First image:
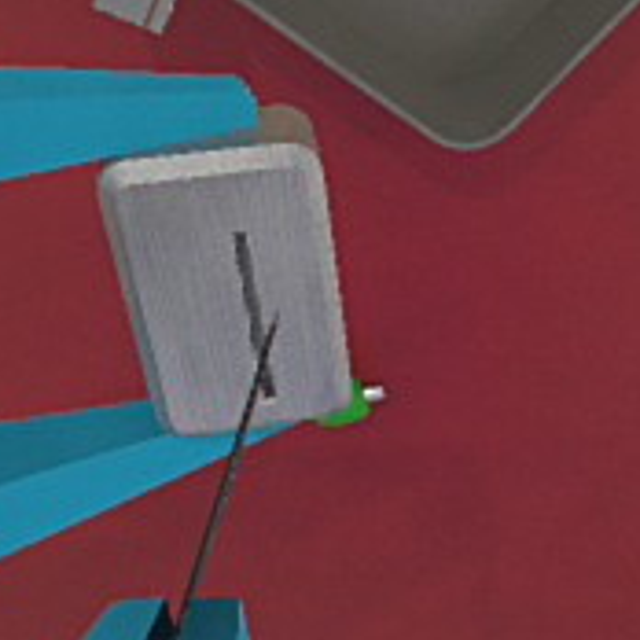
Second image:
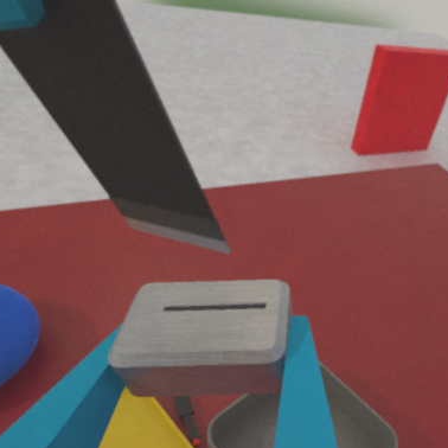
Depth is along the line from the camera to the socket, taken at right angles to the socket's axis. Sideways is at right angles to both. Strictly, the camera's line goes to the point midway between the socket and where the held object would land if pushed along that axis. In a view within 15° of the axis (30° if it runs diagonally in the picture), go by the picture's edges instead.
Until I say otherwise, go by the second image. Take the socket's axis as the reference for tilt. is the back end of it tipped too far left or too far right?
left
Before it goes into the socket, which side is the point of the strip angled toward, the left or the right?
It's angled toward the right.
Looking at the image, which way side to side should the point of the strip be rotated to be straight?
Left
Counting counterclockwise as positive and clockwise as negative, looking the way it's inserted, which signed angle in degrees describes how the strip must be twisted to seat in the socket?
22.4°
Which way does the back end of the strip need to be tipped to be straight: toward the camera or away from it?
The back end needs to be tipped away from the camera.
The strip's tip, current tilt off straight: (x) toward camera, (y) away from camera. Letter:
y
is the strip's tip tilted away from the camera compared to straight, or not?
yes
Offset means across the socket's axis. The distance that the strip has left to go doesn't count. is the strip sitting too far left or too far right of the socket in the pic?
too far left
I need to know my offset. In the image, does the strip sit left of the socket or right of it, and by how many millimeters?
Left of it, 2.6 mm
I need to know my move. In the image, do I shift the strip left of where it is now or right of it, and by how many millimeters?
Right of it, 2.6 mm
